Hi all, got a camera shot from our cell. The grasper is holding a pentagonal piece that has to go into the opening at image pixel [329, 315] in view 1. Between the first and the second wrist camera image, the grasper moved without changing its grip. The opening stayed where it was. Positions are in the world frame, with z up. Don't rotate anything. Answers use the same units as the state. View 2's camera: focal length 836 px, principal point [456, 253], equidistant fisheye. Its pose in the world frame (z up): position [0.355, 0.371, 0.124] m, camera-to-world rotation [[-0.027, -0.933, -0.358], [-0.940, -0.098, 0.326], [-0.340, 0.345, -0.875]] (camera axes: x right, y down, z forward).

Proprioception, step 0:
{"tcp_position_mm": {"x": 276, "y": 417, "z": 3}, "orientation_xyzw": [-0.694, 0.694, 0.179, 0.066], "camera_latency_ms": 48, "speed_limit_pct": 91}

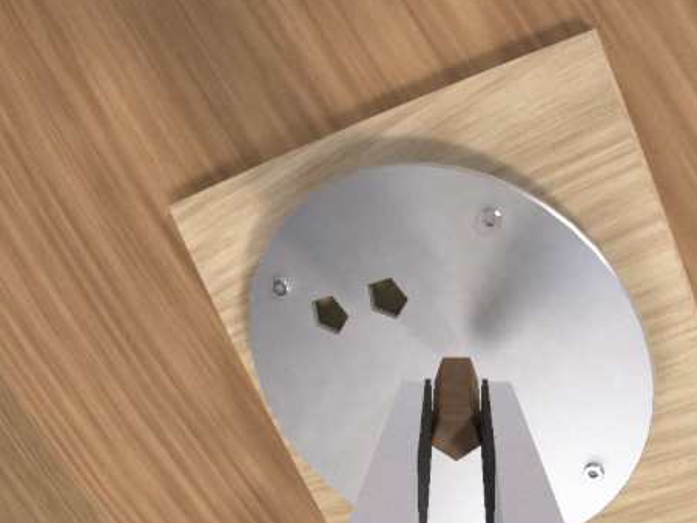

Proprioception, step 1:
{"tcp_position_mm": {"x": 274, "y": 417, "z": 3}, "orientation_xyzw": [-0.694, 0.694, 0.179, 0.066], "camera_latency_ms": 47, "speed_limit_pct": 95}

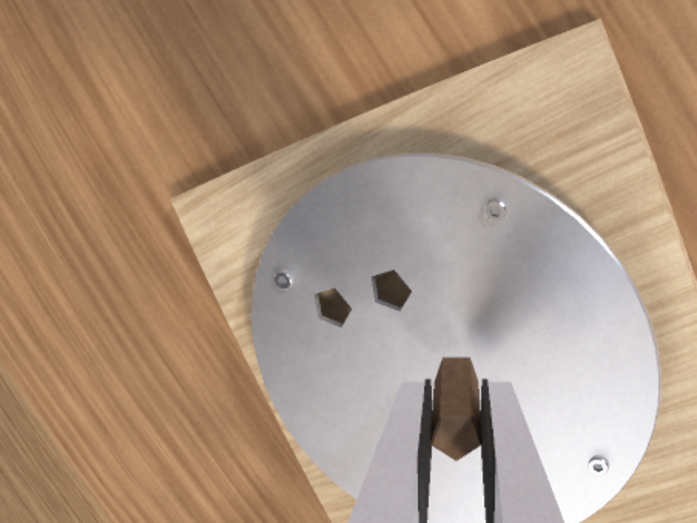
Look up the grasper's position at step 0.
{"x": 276, "y": 417, "z": 3}
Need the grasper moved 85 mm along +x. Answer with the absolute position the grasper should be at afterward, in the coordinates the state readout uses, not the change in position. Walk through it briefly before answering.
Now at {"x": 274, "y": 417, "z": 3}
Move by {"x": 85, "y": 0, "z": 0}
x: 274 + 85 = 359
y: 417 + 0 = 417
z: 3 + 0 = 3
=> {"x": 359, "y": 417, "z": 3}
